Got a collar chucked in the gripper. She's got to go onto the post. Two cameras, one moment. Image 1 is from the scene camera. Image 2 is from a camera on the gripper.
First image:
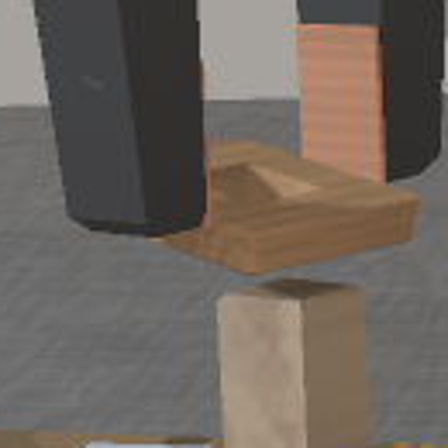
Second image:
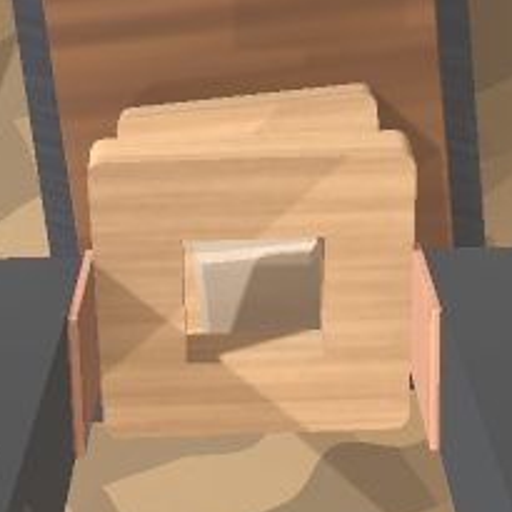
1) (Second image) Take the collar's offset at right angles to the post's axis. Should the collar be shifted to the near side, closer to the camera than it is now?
No

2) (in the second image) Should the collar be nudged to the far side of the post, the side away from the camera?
Yes

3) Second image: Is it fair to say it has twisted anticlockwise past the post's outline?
No

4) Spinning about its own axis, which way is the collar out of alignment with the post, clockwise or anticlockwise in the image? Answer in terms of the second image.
It's out clockwise.

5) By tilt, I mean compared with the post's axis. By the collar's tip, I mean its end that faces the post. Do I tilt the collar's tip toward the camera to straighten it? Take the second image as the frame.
No.

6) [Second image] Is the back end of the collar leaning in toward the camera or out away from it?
away
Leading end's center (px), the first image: (244, 227)
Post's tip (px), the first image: (290, 289)
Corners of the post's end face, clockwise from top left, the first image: (226, 293), (281, 277), (354, 284), (299, 301)
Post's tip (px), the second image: (261, 309)
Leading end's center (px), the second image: (252, 273)
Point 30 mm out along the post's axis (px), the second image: (268, 483)
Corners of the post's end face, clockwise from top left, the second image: (202, 263), (310, 252), (320, 353), (214, 364)
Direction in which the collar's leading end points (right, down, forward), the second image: [-0.03, -0.47, 0.88]
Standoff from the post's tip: 5.3 mm
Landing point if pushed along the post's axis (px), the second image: (251, 250)
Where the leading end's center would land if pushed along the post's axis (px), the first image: (246, 285)
